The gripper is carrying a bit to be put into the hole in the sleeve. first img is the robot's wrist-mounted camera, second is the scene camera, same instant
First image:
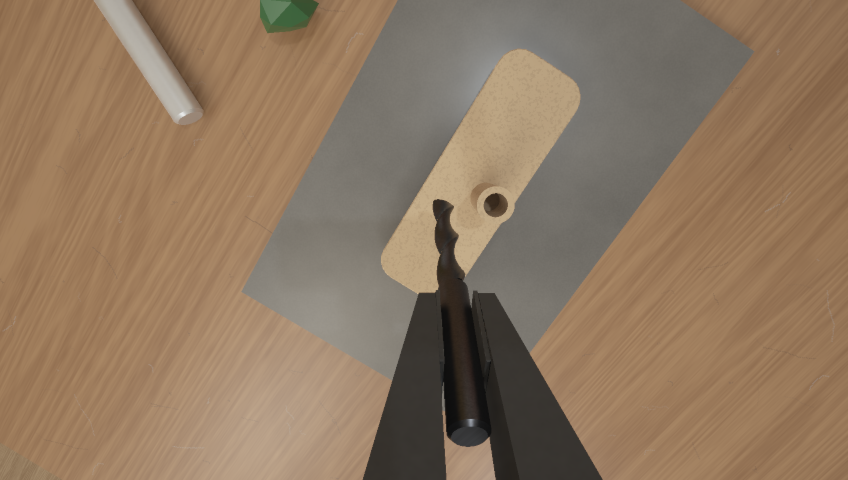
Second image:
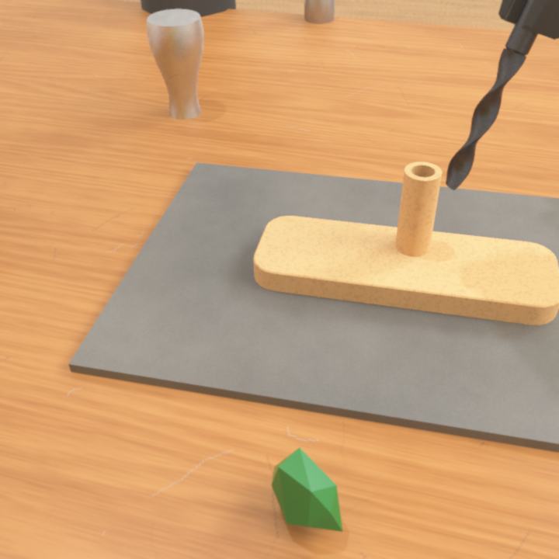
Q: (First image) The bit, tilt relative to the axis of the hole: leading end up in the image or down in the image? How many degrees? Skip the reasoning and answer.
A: 22° up

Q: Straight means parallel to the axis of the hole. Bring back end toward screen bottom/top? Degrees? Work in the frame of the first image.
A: Toward screen top, 22°

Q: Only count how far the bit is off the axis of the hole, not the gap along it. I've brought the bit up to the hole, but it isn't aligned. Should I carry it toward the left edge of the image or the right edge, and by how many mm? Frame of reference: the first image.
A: The right edge, 19 mm

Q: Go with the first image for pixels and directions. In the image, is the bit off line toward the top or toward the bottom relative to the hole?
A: Toward the top

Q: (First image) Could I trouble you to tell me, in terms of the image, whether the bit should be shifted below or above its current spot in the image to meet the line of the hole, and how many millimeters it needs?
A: Below, 1 mm

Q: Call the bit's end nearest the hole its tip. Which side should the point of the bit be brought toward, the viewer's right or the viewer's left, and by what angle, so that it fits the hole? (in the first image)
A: The viewer's right, 3°

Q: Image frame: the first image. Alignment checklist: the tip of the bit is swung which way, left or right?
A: left

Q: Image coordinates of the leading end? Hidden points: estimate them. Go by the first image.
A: (443, 204)

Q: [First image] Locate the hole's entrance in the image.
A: (495, 205)

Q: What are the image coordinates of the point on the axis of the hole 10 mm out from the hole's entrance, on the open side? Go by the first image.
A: (499, 208)

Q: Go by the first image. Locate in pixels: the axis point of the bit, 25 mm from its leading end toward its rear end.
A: (447, 244)

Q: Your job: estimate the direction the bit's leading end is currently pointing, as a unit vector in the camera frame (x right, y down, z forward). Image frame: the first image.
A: [-0.01, -0.54, 0.84]

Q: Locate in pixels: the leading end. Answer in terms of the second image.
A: (450, 185)

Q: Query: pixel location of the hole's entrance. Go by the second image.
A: (423, 171)

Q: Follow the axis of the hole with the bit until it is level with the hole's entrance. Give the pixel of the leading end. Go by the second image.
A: (448, 197)

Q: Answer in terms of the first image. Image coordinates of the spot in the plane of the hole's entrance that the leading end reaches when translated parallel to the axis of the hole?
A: (443, 203)
